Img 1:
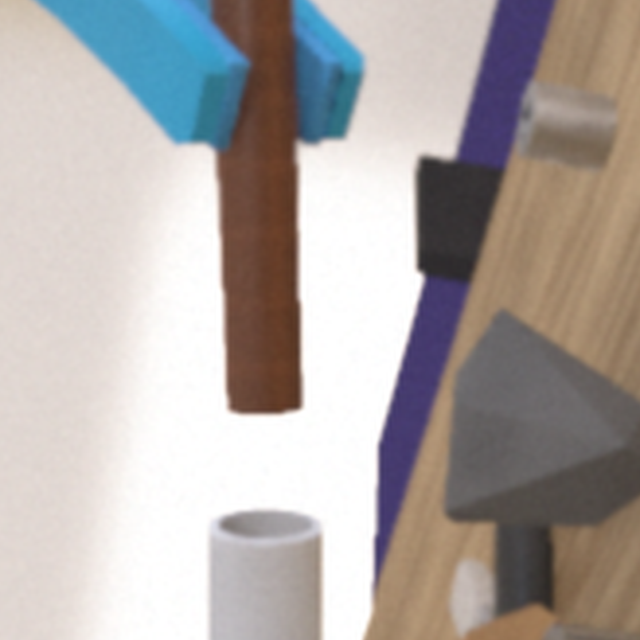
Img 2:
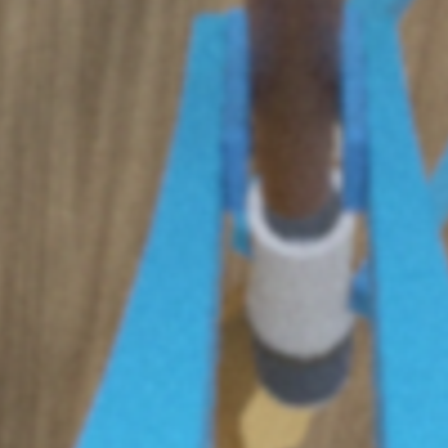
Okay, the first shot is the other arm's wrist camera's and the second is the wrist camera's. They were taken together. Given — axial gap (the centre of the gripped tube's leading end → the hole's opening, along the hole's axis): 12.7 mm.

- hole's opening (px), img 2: x=301, y=206
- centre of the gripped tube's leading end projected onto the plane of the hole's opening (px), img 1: x=265, y=519
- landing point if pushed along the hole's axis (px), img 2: x=295, y=217
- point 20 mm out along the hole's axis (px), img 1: x=265, y=347
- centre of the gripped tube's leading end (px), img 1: x=265, y=409
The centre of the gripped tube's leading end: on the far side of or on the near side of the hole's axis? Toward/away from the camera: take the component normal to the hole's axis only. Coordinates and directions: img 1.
far side
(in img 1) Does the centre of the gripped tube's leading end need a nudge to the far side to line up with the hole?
no
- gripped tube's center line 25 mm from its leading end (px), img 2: x=294, y=117
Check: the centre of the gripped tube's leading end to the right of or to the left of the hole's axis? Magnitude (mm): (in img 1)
0.0 mm
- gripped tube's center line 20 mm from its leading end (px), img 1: x=259, y=228
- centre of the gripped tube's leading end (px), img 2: x=294, y=184
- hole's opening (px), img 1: x=265, y=524
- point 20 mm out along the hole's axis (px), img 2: x=300, y=152
